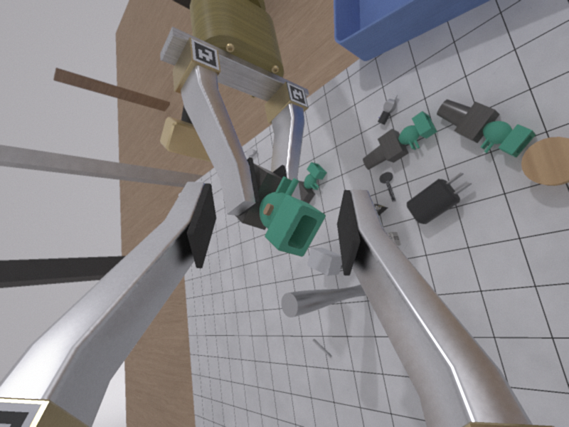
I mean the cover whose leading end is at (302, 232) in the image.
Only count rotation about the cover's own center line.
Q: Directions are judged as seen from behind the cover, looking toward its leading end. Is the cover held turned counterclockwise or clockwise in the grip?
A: Counterclockwise
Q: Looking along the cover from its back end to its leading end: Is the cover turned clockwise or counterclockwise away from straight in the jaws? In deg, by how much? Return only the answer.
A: 11° counterclockwise
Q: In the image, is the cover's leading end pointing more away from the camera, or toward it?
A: Toward
